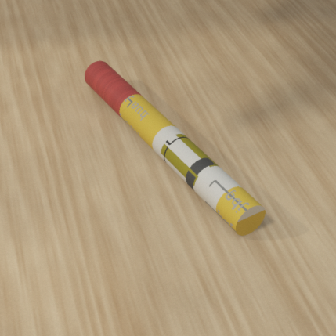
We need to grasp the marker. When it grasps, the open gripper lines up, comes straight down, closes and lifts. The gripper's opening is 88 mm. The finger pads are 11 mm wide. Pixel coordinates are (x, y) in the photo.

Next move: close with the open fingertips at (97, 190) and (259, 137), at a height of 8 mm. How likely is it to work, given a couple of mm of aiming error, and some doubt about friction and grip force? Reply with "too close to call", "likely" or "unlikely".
likely
